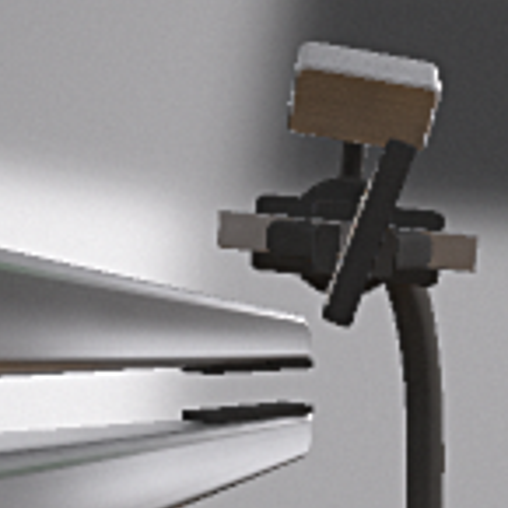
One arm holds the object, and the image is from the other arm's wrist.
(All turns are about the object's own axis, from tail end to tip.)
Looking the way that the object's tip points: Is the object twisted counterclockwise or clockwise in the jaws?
Counterclockwise
